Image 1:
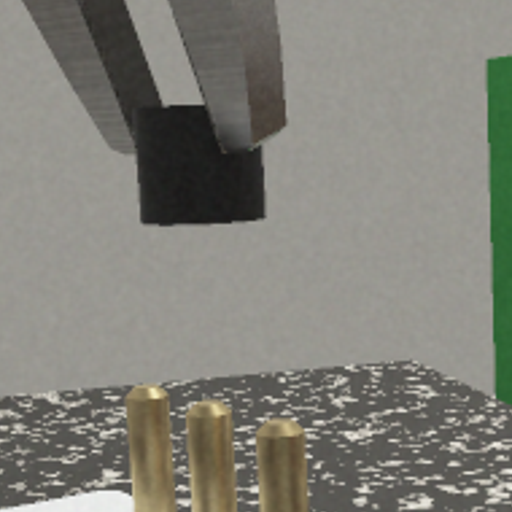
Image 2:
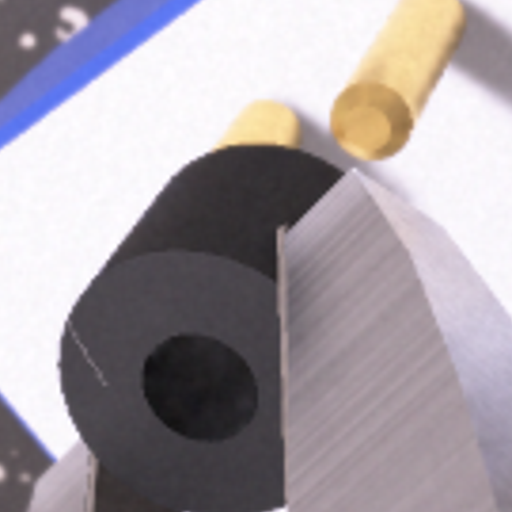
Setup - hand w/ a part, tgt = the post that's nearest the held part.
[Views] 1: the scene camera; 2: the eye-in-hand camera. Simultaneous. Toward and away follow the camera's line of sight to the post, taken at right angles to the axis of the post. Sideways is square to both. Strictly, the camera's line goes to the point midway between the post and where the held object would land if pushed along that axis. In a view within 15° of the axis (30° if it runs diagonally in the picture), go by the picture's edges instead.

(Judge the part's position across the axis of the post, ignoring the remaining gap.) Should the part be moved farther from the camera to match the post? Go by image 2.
Yes
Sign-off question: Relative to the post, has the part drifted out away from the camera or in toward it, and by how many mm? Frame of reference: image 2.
In toward the camera, 0.7 mm
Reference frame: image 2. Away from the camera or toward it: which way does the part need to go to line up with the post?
away
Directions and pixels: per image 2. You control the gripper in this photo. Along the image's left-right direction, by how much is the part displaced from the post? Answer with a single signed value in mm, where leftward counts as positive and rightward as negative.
+1.1 mm
